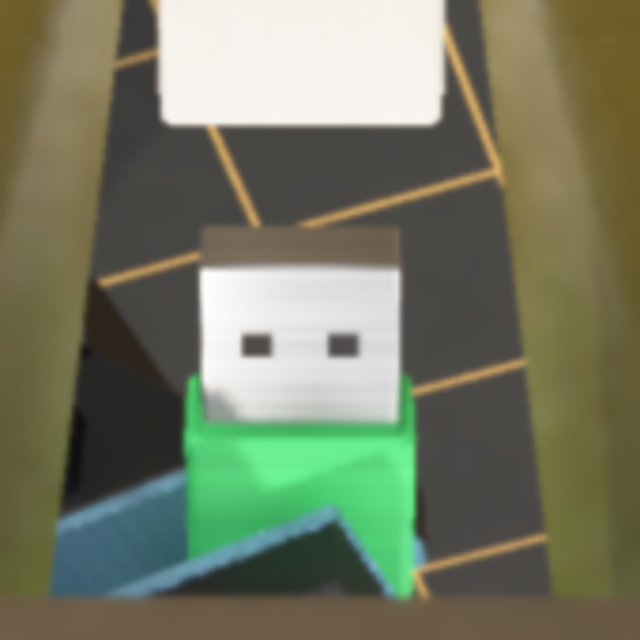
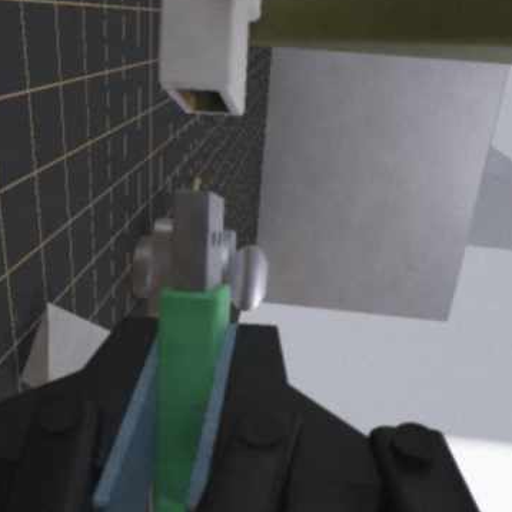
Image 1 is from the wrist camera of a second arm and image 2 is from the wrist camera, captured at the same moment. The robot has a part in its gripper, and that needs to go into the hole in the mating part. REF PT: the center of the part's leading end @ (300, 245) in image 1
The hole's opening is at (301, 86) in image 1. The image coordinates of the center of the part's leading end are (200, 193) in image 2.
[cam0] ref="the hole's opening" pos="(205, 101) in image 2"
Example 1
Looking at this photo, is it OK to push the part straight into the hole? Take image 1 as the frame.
Yes. It's lined up and straight, so push it straight in.

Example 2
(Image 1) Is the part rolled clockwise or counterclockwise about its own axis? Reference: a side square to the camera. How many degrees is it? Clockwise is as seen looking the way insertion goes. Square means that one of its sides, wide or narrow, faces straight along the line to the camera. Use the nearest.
0.0°
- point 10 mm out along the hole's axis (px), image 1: (301, 226)
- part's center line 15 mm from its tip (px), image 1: (300, 440)
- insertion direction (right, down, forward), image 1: [0.00, -0.89, -0.47]
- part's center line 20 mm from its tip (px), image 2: (195, 348)
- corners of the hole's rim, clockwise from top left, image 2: (173, 87), (218, 90), (231, 113), (193, 111)
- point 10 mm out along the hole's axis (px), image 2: (201, 182)
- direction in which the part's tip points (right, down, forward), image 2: [0.05, -0.99, -0.10]
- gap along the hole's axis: 11.4 mm
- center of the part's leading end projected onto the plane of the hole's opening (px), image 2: (204, 101)
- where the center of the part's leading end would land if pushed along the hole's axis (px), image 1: (299, 86)
